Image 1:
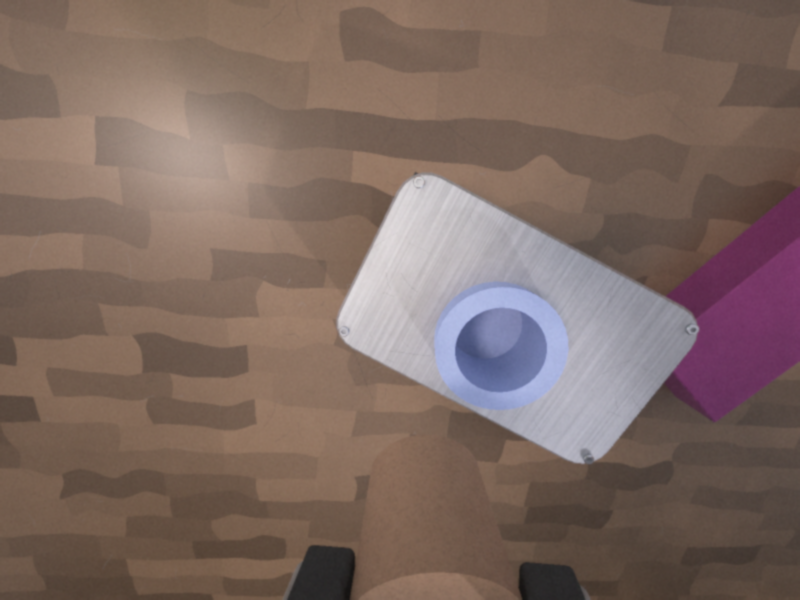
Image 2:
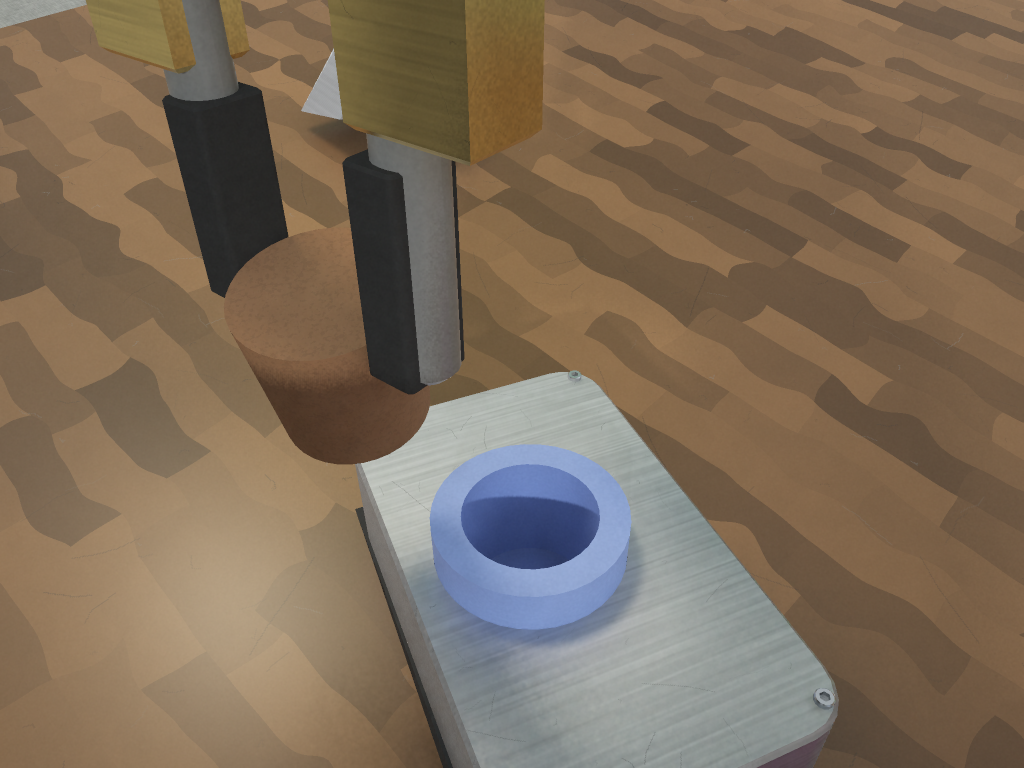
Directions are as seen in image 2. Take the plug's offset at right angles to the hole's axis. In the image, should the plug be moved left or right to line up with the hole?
Right
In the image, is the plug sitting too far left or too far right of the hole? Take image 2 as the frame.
Left
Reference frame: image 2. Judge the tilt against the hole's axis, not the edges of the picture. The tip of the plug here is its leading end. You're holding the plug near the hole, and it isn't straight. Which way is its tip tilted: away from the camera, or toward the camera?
away
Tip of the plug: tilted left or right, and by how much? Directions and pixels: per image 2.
Right by 4°
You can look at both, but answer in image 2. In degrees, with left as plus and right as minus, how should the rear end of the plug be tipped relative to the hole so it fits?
-4°
